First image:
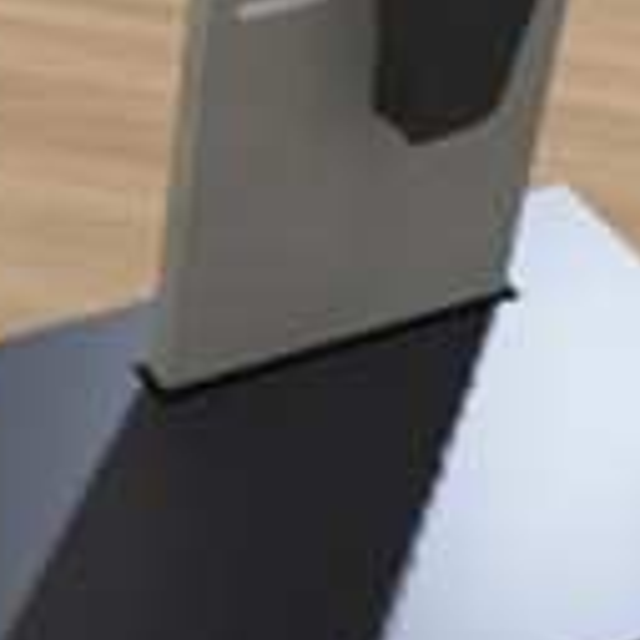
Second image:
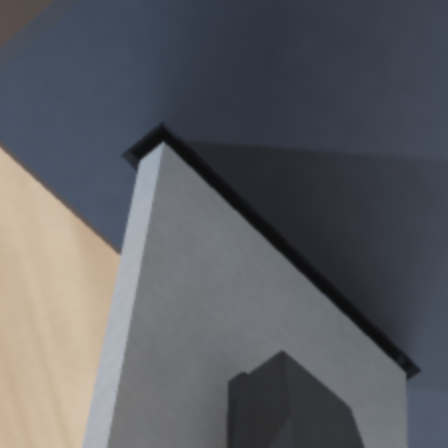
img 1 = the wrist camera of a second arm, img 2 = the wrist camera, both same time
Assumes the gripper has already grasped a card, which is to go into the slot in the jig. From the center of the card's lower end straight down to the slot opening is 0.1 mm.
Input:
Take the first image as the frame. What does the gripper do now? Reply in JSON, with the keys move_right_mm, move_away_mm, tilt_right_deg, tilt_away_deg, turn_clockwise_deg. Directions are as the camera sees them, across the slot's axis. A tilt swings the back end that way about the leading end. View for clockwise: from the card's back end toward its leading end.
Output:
{"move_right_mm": 0.1, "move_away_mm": 0.1, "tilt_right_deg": 0, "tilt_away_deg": 0, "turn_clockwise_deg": 0}
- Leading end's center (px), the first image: (331, 329)
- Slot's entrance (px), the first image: (332, 330)
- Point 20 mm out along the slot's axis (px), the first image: (378, 53)
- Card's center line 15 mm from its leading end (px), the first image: (365, 125)
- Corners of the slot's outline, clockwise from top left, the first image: (139, 368), (489, 267), (515, 295), (163, 399)
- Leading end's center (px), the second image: (278, 269)
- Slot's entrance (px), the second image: (277, 267)
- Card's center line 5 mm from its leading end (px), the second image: (275, 313)
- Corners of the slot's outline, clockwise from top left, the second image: (130, 156), (163, 129), (413, 369), (380, 391)
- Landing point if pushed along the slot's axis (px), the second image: (278, 268)
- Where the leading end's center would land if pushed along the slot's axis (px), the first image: (331, 331)
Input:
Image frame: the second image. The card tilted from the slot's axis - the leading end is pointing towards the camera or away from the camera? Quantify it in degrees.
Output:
0 degrees
